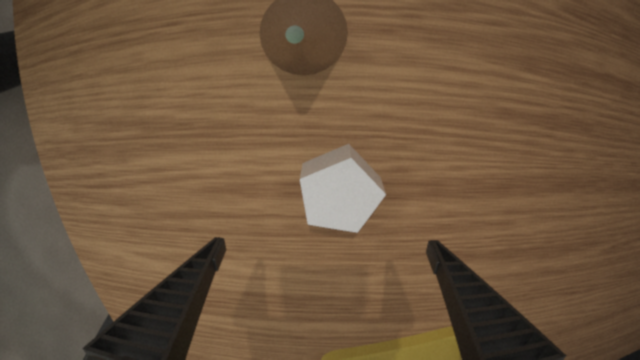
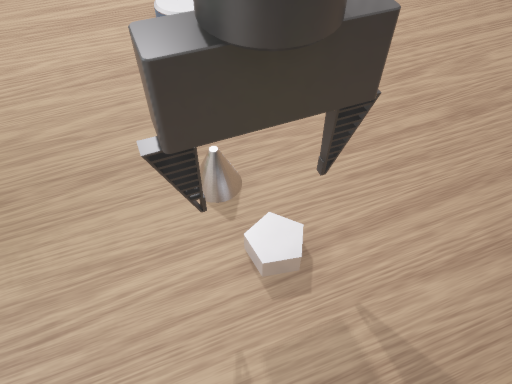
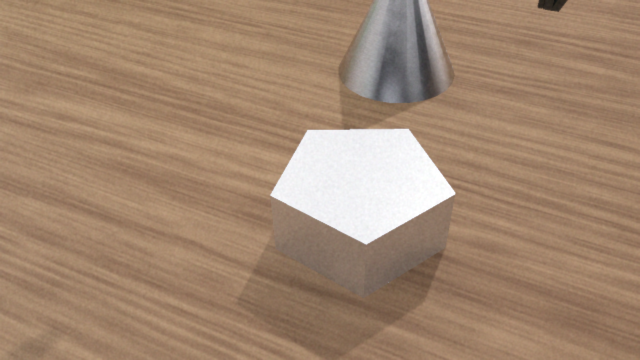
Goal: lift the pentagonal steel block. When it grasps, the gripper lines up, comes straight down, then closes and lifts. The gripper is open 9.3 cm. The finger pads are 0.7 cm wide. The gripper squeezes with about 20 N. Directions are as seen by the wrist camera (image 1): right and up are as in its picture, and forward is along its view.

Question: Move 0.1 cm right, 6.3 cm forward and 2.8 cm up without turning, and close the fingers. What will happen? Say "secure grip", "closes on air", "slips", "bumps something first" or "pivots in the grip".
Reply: secure grip

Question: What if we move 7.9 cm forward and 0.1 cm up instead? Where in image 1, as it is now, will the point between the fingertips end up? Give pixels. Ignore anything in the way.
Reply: [323, 221]

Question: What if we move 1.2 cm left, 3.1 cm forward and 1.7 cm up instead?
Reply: [301, 203]
